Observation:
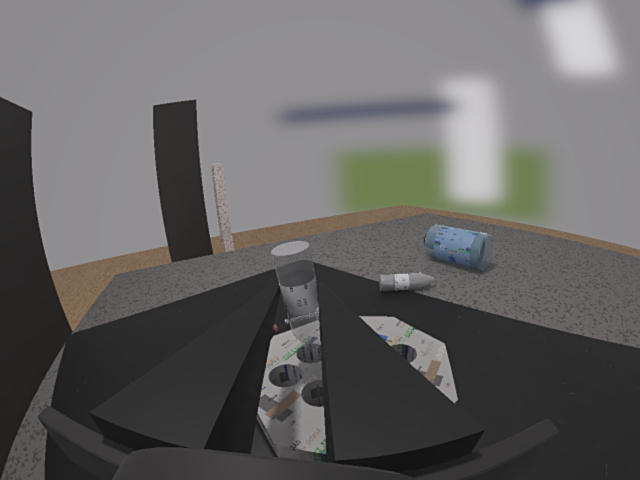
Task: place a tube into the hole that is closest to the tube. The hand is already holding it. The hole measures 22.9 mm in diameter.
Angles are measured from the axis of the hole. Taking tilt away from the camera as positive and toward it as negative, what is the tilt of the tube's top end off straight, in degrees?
-3.0°

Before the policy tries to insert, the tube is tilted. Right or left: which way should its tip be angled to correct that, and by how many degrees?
Left, 5.1 degrees

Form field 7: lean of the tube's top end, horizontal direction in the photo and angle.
Left, 5.1°

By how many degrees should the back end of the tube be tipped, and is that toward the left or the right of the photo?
5.1°, toward the right.

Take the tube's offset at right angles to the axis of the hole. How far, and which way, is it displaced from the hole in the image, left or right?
1.6 mm right

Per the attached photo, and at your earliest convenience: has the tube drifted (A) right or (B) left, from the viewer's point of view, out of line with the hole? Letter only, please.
A

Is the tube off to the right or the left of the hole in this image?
The right

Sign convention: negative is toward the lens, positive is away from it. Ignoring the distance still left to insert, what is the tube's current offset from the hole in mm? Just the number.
-5.7

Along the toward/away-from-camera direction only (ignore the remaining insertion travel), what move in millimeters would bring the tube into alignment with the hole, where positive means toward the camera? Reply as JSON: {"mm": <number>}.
{"mm": -5.7}
